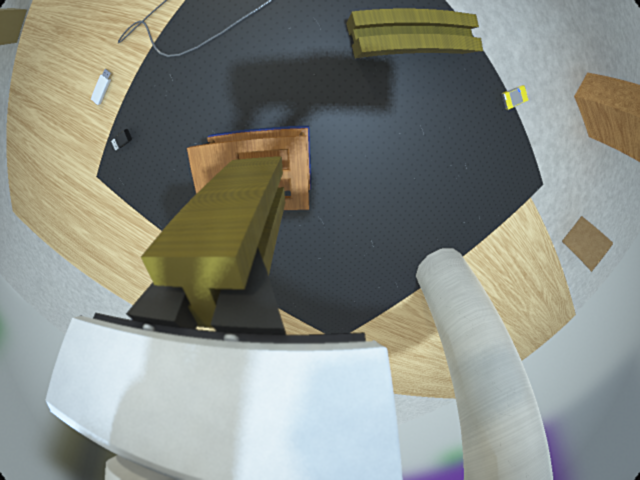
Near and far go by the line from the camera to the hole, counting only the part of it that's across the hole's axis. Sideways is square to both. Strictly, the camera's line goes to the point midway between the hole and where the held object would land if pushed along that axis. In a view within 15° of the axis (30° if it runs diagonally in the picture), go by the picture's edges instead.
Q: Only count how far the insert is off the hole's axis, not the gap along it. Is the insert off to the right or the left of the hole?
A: It's off to the left.

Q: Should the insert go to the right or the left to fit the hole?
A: It should go to the right.

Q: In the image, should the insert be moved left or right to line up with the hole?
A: Right
